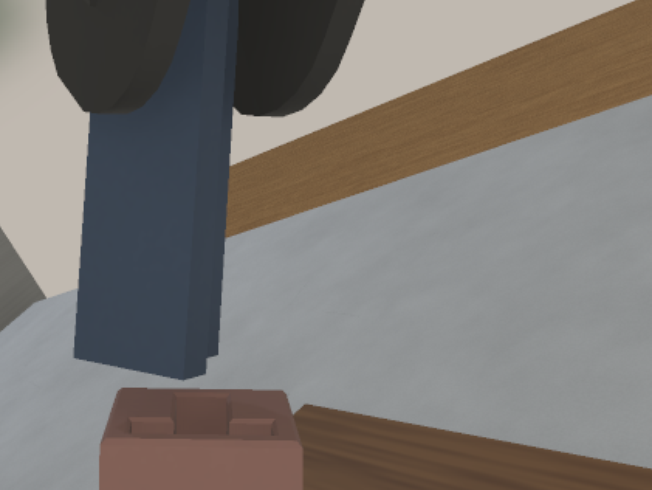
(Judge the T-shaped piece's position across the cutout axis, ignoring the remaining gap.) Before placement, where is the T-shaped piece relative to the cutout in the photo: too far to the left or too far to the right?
It's too far to the left.
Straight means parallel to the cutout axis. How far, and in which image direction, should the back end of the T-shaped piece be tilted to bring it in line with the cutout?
3.0° to the left
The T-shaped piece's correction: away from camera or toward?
Toward the camera.
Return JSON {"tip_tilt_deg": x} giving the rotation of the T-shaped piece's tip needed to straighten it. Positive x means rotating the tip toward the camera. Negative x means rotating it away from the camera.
{"tip_tilt_deg": -2.1}
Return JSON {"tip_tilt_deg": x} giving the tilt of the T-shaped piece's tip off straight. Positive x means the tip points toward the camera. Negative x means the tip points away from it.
{"tip_tilt_deg": 2.1}
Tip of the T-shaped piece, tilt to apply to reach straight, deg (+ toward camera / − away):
-2.1°
